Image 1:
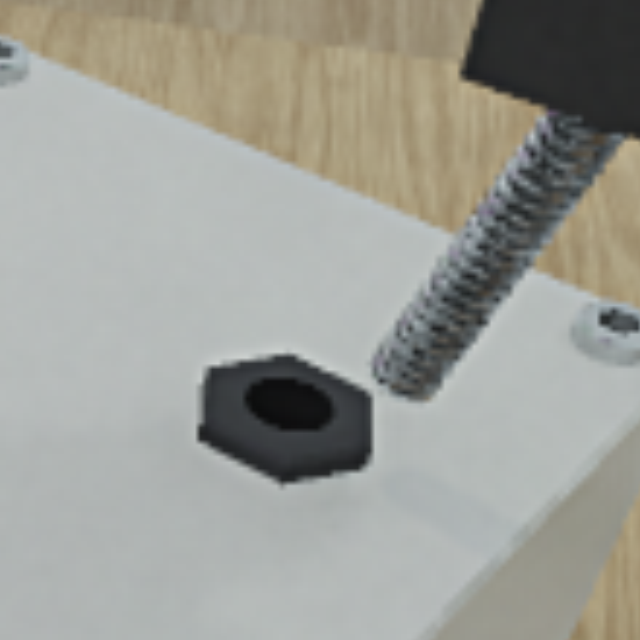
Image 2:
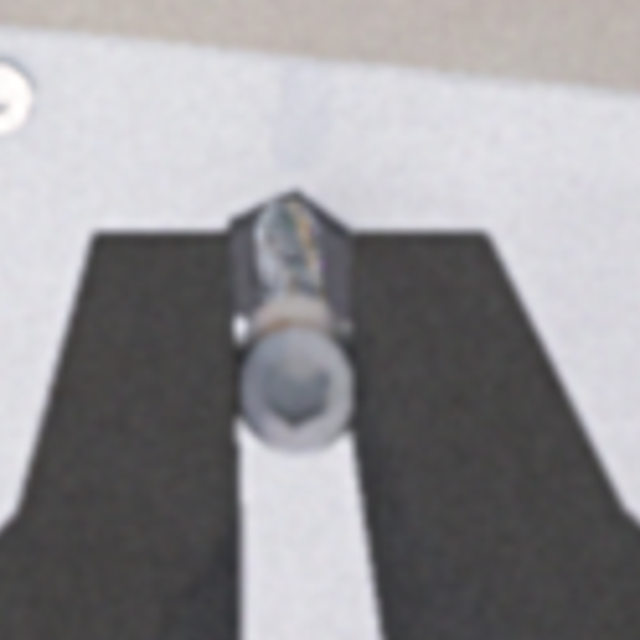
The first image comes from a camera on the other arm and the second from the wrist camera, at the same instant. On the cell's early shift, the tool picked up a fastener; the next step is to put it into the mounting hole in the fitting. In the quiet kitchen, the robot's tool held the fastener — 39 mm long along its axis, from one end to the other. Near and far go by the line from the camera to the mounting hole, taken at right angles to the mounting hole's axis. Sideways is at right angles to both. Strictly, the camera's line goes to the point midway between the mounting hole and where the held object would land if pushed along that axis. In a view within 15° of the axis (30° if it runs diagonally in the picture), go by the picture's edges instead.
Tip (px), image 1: [400, 379]
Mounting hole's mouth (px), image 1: [289, 404]
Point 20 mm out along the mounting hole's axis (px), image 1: [363, 159]
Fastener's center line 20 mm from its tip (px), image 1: [563, 154]
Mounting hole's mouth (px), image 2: [289, 276]
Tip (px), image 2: [287, 229]
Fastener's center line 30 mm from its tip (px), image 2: [294, 343]
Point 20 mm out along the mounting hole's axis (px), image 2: [292, 417]
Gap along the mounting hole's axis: 5.3 mm
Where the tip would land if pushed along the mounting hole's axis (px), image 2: [286, 199]
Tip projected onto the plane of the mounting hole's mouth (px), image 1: [379, 440]

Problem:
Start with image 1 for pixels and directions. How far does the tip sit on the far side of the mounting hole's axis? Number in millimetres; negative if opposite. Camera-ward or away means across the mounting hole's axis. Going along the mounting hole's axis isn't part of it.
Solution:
-1.4

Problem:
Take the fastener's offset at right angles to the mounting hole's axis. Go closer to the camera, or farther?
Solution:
Farther.

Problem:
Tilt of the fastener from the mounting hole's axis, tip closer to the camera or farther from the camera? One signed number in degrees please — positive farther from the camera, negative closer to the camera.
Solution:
4

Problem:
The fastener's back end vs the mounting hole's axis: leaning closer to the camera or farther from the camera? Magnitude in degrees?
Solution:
Closer, 4°
